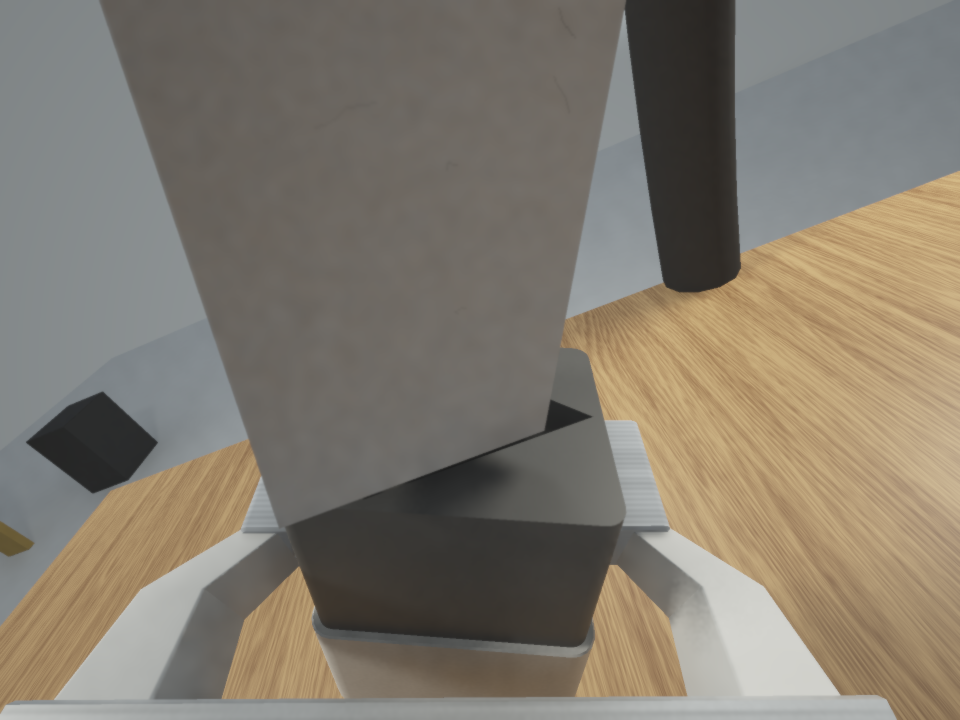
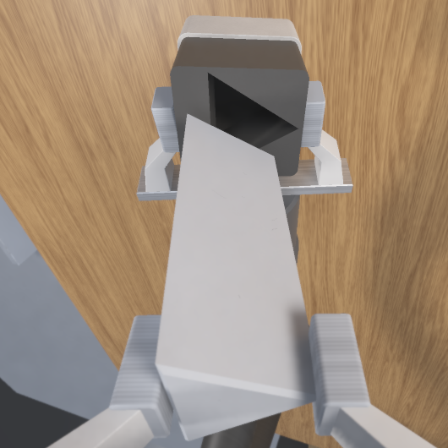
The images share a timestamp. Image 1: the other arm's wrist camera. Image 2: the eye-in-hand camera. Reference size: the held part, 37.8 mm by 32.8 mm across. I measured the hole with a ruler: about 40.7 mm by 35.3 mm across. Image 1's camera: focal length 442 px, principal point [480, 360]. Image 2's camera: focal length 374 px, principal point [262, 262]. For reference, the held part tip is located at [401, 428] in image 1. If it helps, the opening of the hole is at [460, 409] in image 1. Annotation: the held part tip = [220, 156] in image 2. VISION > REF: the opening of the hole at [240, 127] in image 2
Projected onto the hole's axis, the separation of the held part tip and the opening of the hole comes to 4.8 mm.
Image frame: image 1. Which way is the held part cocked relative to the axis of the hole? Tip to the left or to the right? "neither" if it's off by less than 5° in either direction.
neither

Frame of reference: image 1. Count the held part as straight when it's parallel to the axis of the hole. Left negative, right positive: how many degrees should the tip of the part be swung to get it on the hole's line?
2°

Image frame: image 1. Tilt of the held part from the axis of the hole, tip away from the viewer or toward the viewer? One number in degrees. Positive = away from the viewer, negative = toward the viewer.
1

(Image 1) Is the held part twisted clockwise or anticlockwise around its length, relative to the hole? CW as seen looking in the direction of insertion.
Anticlockwise

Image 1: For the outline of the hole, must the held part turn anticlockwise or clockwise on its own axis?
Clockwise

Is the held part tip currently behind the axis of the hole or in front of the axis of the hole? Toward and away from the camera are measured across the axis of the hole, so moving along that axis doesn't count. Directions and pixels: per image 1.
In front

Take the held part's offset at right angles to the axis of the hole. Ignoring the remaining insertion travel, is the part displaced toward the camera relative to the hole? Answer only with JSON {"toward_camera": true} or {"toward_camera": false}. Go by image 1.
{"toward_camera": true}

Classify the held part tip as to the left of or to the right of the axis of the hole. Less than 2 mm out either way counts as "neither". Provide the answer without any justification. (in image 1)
Left
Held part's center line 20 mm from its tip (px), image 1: [393, 313]
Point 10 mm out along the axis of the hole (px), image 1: [459, 363]
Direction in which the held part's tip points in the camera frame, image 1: [-0.06, 0.82, 0.57]
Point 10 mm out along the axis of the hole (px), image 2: [240, 139]
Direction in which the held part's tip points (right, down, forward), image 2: [-0.08, -0.71, 0.70]
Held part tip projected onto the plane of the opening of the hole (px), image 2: [221, 151]
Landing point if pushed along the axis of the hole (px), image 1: [403, 450]
